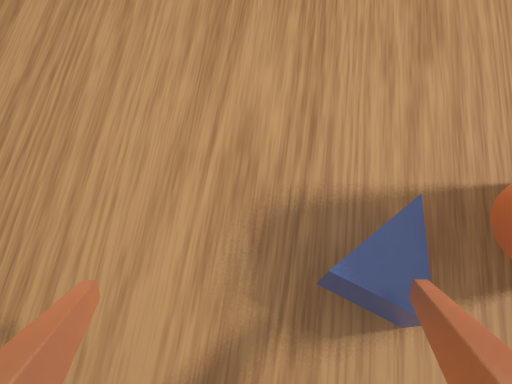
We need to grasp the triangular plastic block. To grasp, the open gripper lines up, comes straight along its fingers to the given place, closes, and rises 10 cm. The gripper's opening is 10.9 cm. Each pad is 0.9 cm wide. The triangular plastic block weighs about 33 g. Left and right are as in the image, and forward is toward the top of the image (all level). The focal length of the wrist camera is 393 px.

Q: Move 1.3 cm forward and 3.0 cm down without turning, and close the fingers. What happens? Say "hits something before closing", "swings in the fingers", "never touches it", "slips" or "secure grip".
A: hits something before closing
